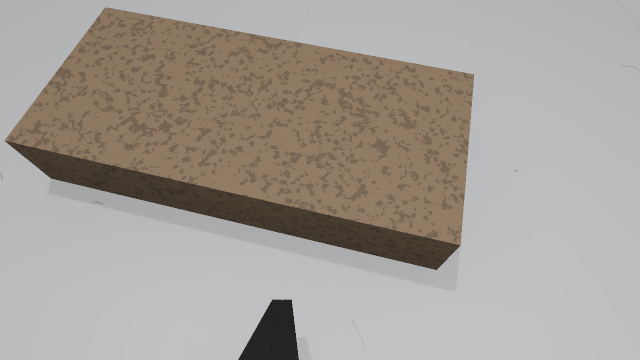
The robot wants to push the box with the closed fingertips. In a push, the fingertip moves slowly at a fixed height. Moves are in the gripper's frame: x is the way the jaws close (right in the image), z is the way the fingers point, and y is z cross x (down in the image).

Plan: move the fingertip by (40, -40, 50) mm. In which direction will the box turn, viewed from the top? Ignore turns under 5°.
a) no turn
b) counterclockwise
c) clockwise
b
